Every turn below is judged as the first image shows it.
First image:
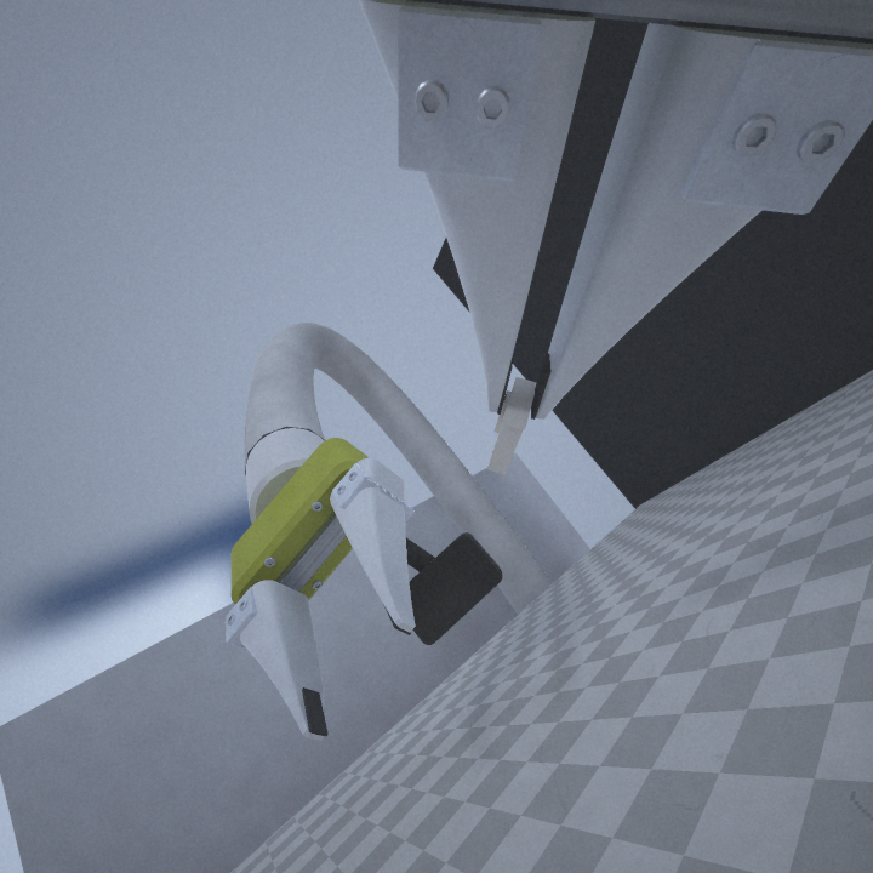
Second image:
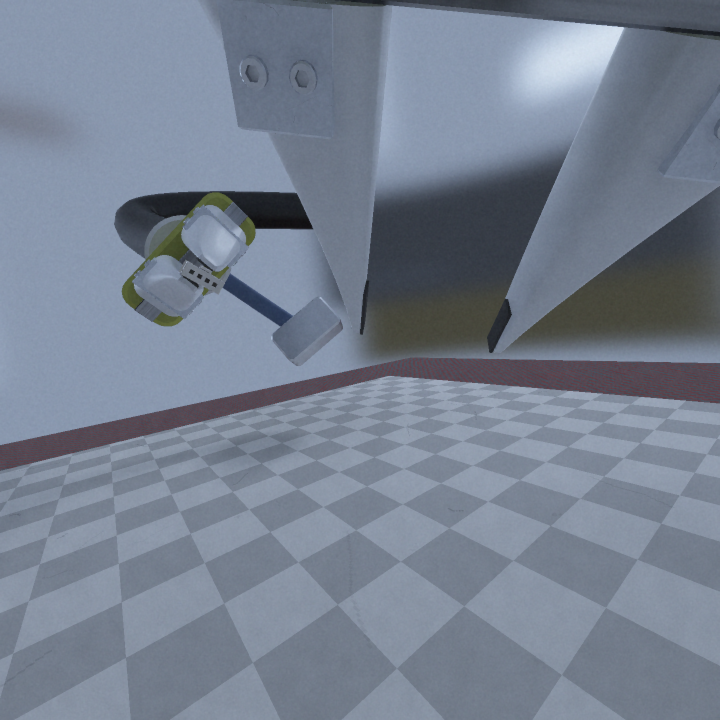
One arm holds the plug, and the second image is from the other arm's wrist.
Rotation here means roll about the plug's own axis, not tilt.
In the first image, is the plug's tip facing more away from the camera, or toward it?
Away
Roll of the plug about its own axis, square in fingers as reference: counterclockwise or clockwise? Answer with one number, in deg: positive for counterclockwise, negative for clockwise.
-11
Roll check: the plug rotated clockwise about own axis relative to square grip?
Yes
